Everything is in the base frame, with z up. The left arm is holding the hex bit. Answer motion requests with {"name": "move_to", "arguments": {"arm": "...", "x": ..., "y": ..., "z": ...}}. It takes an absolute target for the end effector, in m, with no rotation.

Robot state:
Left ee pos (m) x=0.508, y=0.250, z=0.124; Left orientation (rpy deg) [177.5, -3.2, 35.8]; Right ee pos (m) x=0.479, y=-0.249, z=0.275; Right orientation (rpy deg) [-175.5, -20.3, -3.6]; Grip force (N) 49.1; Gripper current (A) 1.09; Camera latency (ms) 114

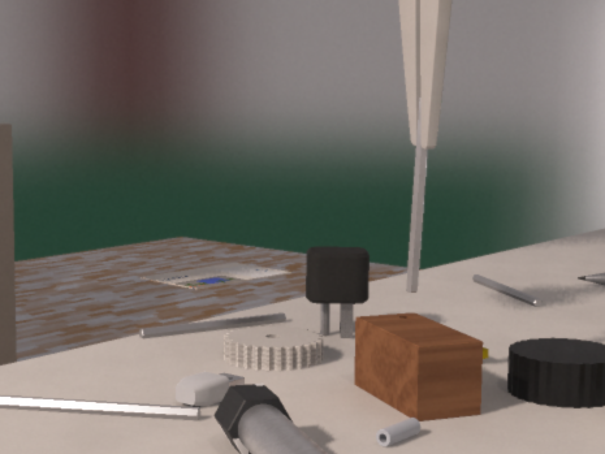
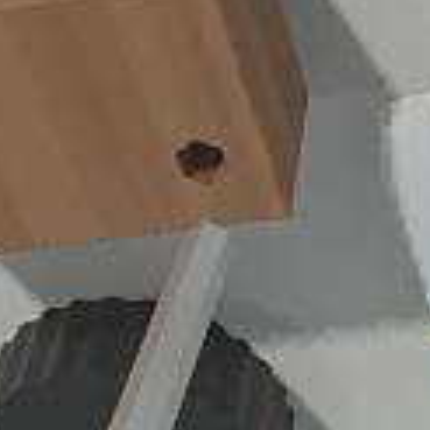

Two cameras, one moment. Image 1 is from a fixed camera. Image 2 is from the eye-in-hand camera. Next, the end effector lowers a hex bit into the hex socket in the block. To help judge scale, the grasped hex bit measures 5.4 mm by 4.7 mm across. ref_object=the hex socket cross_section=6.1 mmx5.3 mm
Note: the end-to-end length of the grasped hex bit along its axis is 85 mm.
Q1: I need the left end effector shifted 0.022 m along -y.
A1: {"name": "move_to", "arguments": {"arm": "left", "x": 0.508, "y": 0.228, "z": 0.124}}
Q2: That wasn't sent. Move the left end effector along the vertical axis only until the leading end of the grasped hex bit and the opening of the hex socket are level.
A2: {"name": "move_to", "arguments": {"arm": "left", "x": 0.508, "y": 0.250, "z": 0.113}}
